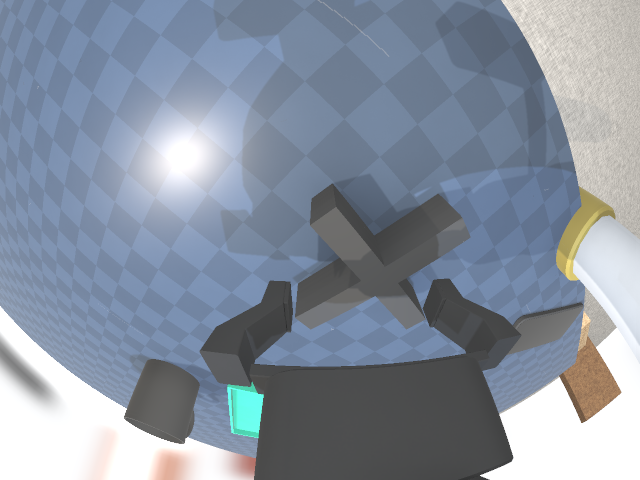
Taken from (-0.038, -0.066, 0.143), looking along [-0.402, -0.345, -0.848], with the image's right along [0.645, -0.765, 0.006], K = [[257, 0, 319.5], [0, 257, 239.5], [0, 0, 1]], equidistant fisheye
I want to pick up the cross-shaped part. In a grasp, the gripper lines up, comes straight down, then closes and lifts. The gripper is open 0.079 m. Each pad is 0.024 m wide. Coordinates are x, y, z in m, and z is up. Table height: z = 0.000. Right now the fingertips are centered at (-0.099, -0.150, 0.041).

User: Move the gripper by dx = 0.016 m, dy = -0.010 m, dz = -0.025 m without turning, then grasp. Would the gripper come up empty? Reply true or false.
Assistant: false
